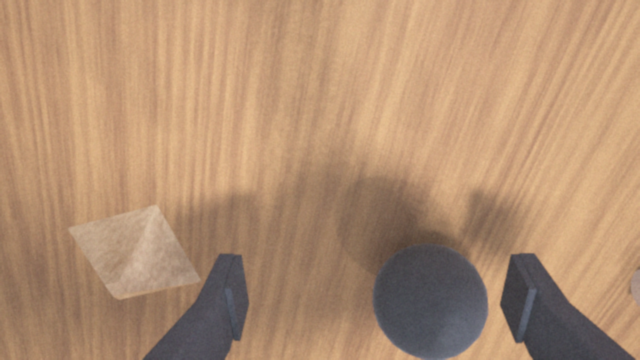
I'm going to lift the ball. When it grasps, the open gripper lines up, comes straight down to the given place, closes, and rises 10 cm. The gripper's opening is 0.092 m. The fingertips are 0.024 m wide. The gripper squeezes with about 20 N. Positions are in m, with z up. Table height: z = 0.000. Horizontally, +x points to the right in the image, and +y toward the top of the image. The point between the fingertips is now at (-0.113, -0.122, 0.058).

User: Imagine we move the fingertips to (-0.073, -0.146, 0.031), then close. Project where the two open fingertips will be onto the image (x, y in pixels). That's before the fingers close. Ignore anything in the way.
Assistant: (351, 281) and (567, 281)

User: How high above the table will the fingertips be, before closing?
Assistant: 0.031 m

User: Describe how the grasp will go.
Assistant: It's held firmly, and lifts cleanly.

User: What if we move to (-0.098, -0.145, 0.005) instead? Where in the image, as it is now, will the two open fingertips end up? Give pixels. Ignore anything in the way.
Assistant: (298, 241) and (490, 240)

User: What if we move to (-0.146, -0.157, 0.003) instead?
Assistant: (205, 256) and (386, 256)
